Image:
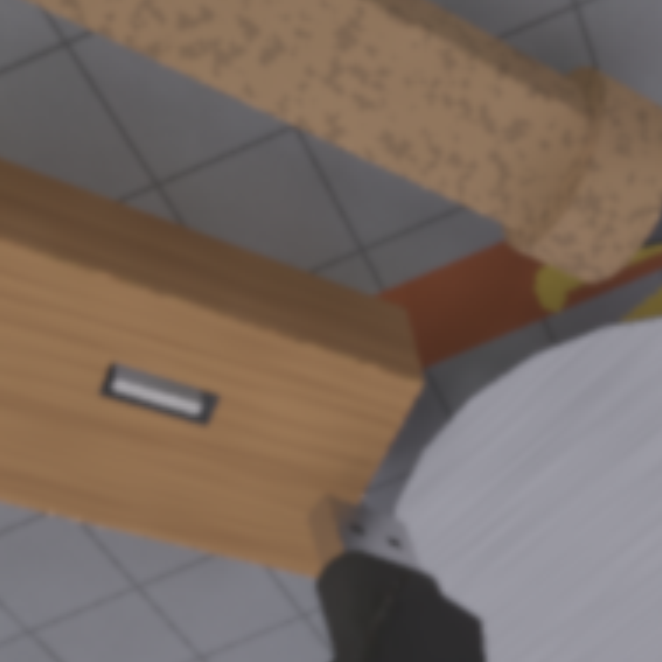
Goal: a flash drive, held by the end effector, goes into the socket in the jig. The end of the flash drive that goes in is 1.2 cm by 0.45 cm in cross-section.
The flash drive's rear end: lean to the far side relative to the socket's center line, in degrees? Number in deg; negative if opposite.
1
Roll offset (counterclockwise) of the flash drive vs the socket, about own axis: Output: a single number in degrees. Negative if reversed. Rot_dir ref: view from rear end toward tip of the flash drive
-9
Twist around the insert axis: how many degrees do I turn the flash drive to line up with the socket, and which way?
9°, counterclockwise
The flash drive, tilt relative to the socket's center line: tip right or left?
left
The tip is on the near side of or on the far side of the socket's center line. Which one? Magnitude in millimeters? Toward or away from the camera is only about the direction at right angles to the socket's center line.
17.7 mm to the far side
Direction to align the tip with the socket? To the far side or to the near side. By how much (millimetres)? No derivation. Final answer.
17.7 mm to the near side
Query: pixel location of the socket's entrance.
(160, 395)
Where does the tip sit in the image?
(356, 519)
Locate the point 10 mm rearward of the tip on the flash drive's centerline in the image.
(373, 572)
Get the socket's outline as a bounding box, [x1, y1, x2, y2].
[97, 360, 221, 427]
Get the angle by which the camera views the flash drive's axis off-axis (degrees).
42
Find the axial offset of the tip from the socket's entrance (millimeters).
3.2
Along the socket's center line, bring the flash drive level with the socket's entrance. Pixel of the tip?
(353, 503)
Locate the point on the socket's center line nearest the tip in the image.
(160, 411)
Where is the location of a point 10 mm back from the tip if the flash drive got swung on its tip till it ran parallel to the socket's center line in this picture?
(365, 572)
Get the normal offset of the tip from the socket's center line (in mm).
27.4
